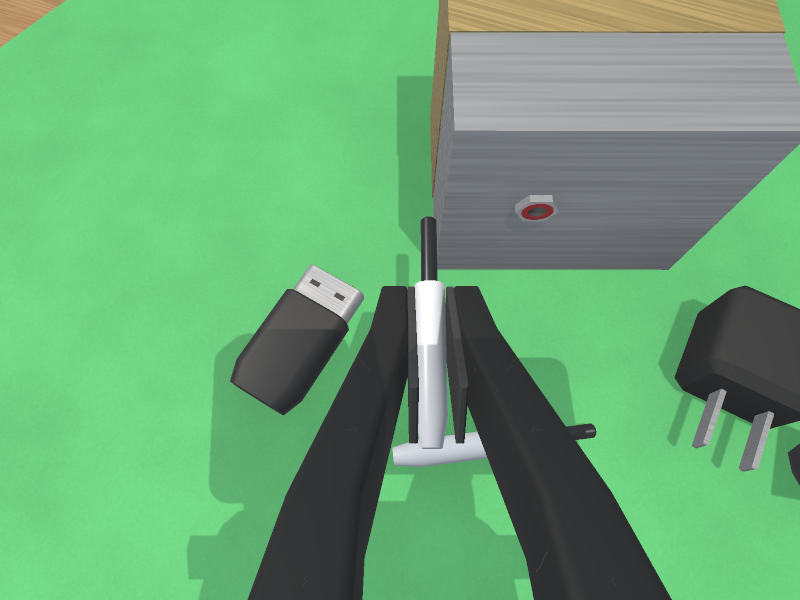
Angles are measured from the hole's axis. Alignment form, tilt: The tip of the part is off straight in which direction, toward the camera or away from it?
The tip is off straight by 2° toward the camera.
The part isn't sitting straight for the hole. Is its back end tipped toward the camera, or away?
Away
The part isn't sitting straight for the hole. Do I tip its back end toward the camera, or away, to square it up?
Toward
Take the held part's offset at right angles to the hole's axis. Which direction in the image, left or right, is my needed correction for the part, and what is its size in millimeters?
Right, 27 mm
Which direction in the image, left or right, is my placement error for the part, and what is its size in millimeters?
Left, 27 mm
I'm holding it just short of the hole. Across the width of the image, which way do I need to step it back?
To the right.
